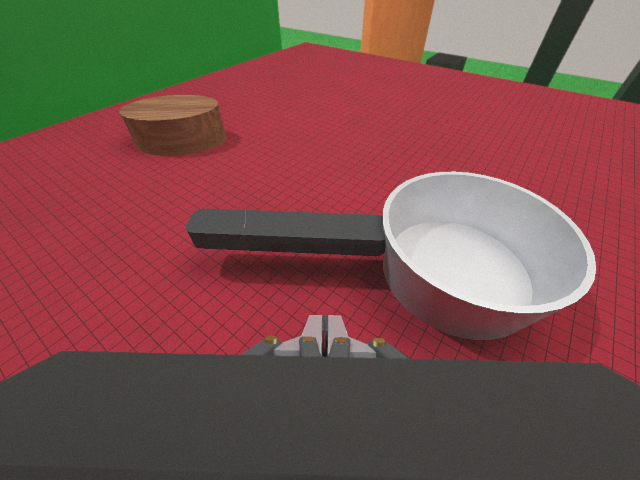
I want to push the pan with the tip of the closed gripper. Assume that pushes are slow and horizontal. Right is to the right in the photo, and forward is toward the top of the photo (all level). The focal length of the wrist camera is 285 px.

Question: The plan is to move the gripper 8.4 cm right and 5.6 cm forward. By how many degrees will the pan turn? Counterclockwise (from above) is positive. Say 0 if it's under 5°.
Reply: 0

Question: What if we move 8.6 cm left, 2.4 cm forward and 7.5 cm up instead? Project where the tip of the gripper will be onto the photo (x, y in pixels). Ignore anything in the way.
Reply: [106, 193]
